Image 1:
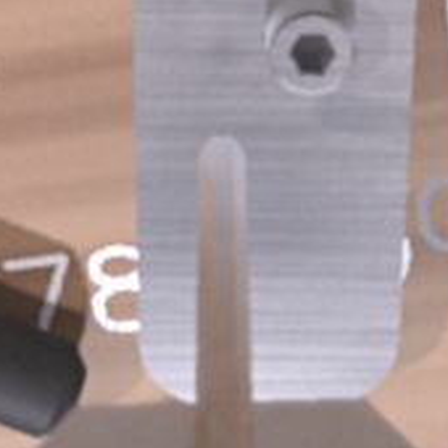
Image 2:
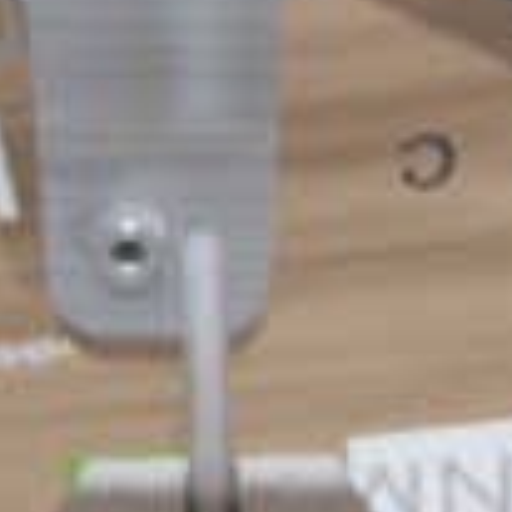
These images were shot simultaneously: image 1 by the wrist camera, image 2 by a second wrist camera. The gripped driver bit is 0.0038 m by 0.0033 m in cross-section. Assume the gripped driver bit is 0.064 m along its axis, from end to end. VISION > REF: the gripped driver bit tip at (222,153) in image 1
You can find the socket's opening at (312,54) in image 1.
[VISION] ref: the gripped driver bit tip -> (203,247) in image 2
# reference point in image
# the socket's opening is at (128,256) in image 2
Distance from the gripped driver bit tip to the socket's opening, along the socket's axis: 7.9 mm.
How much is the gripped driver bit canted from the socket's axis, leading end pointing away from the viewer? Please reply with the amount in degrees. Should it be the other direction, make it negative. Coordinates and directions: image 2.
+6

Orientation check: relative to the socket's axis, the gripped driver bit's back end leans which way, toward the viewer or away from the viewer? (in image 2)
toward

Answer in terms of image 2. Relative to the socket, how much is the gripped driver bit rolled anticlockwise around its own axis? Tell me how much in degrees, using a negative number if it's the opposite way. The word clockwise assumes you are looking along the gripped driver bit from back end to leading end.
+2

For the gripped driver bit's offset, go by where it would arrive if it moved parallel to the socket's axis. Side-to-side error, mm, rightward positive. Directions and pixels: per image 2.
7.6 mm

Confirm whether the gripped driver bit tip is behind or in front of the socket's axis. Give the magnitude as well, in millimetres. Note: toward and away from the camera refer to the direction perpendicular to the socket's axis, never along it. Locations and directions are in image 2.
in front, 6.0 mm

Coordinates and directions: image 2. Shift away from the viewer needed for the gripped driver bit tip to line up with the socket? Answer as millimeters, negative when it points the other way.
+6.0

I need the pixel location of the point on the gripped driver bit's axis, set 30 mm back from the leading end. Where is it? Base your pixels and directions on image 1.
(223,369)

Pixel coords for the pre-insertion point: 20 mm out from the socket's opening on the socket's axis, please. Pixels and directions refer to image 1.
(327,145)

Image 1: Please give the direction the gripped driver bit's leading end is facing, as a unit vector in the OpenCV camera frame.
[-0.01, -0.47, 0.88]

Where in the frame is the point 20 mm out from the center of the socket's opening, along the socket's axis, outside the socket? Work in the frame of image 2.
(121,366)

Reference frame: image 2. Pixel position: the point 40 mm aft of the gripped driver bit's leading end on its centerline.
(210,477)

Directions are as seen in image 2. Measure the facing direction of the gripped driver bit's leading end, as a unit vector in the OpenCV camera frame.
[-0.01, -0.57, 0.82]

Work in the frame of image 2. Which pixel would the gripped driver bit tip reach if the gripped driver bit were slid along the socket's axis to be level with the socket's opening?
(202,207)

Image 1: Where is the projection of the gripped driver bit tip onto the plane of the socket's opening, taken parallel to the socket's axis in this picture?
(221,117)
